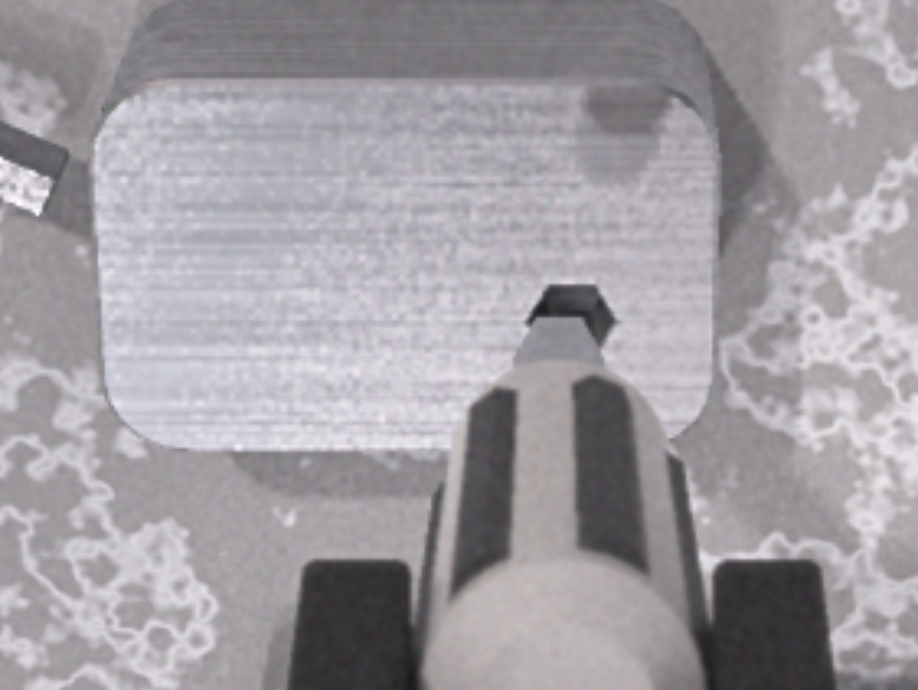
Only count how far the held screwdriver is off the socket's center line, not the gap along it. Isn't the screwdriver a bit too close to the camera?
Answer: Yes
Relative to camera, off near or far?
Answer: Near
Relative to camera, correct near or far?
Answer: Far
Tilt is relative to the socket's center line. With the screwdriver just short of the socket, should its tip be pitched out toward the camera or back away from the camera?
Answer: Out toward the camera
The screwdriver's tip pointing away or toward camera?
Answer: away
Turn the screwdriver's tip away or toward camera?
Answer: toward
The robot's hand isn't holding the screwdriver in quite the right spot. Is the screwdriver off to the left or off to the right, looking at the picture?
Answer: It's off to the left.
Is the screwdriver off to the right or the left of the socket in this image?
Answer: The left
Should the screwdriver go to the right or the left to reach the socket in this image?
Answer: The right
